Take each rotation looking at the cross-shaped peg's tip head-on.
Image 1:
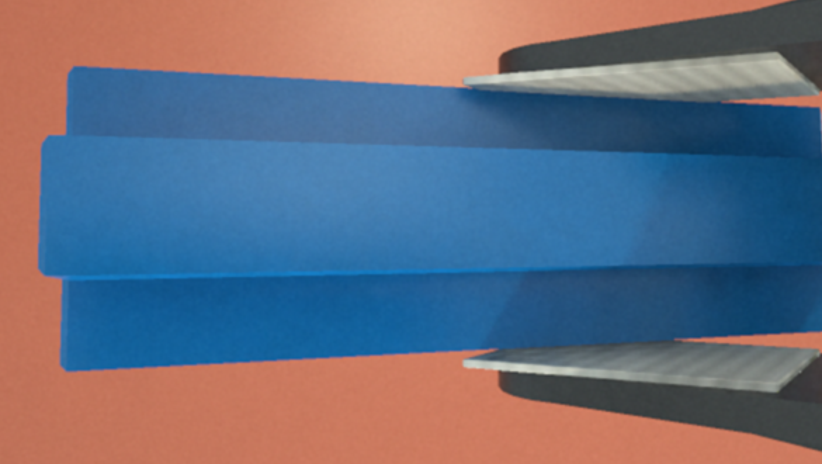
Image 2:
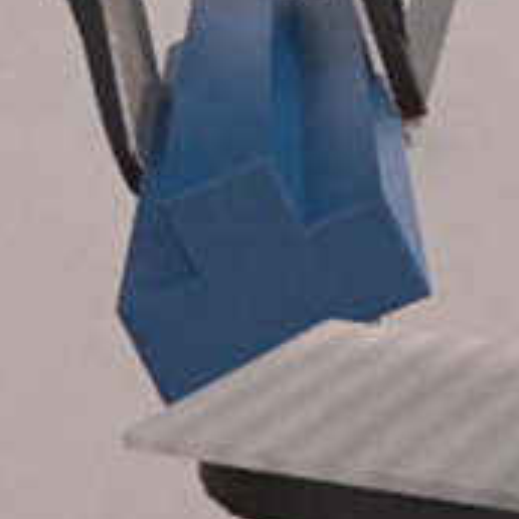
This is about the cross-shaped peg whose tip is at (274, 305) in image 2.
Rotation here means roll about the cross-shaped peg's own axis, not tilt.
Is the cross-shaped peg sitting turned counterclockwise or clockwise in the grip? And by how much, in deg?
counterclockwise, 6 degrees
